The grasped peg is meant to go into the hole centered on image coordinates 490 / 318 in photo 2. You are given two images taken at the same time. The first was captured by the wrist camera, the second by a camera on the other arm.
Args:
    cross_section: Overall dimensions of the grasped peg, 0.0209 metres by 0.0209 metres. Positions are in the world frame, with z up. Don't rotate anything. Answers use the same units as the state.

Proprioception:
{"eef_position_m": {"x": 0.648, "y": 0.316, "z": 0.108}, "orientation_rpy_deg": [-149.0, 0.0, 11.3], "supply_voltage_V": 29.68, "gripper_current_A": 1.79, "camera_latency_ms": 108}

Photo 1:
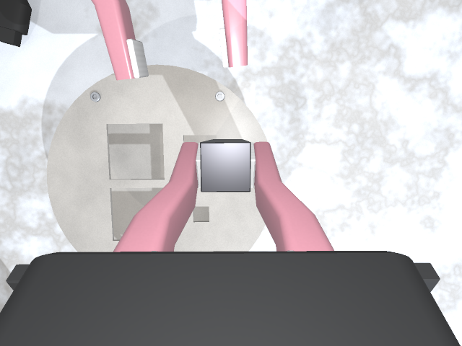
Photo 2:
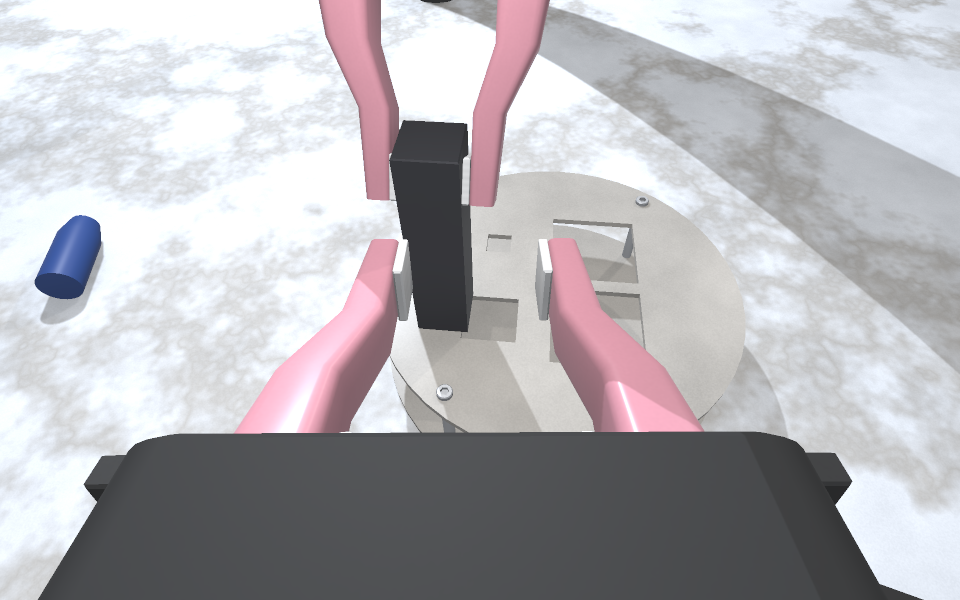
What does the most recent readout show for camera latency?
108 ms
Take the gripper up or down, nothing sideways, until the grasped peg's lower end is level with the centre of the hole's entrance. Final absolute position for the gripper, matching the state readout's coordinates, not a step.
{"x": 0.648, "y": 0.316, "z": 0.108}
